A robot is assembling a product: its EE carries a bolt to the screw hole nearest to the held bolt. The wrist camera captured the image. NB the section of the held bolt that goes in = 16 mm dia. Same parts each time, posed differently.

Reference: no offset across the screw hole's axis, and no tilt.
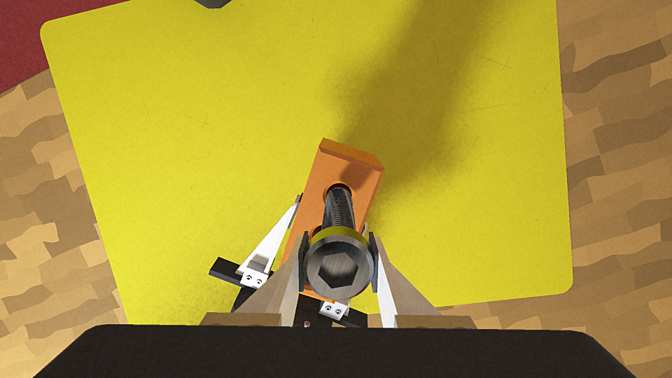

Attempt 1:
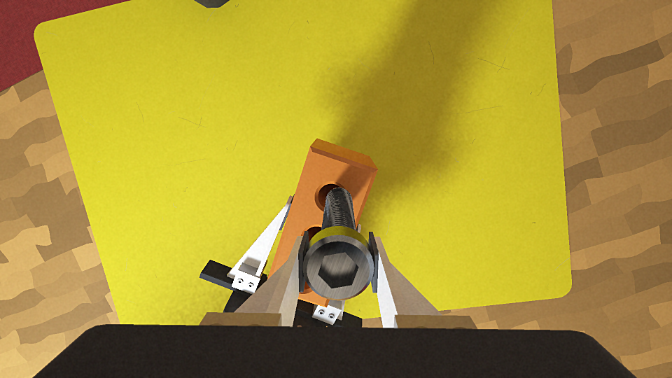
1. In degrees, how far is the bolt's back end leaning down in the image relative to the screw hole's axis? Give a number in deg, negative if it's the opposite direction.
0.7
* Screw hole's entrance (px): [331, 197]
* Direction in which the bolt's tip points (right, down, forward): [0.01, -0.23, 0.97]

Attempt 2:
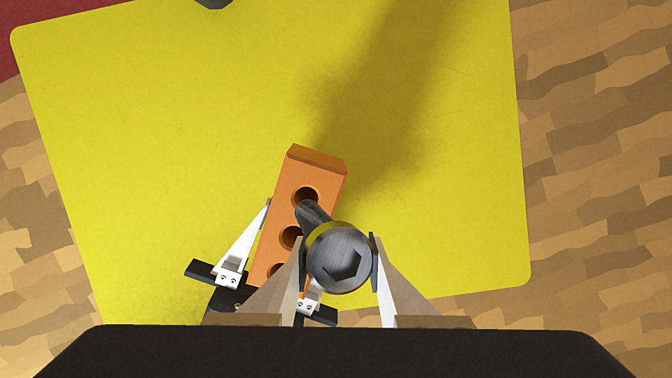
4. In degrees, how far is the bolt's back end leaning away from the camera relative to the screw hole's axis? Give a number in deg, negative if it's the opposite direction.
-7.5
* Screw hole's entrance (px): [306, 199]
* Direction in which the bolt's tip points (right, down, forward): [-0.21, -0.12, 0.97]
